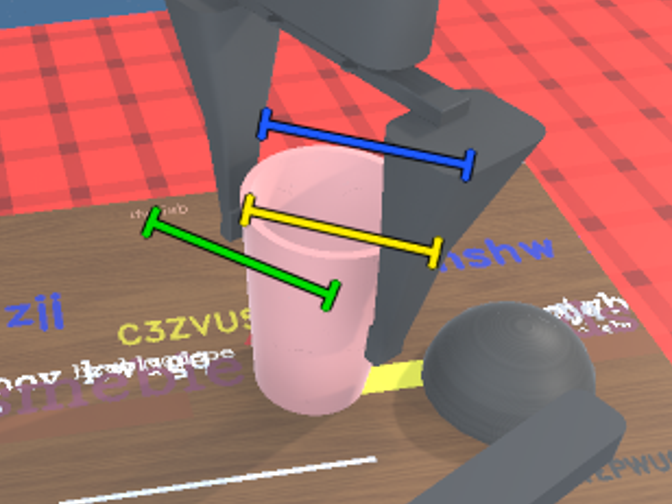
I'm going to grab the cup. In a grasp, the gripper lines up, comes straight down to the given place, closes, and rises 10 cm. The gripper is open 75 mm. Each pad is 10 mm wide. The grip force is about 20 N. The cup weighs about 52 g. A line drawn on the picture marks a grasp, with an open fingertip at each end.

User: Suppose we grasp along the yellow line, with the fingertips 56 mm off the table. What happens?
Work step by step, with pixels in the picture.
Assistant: Open fingertips: (247, 209) and (435, 252)
Way in: clear.
The fingers overlap it by 35 mm from their tips.
They meet a corner or a slope.
That's too steep for friction to hold.
Answer: It slips out as the fingers close.
